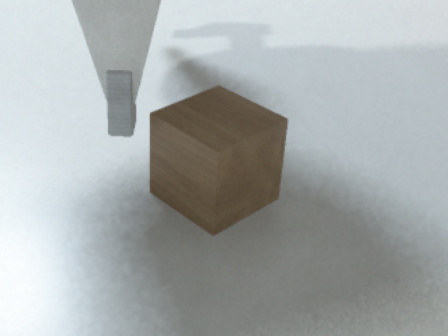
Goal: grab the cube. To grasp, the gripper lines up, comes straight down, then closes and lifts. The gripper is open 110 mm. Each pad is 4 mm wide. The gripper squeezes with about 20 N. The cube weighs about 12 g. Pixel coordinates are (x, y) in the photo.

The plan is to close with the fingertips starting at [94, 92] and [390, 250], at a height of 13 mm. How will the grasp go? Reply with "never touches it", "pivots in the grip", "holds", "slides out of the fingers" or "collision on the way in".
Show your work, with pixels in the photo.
Way in: clear.
The fingers overlap it by 14 mm from their tips.
Width at the pads: 26 mm
Once gripped, the pads press on it head-on.
Weight: about 12 g
Center of mass: [216, 157], 0 mm horizontally from the middle of where it's gripped
The pads can hold that.
Answer: holds
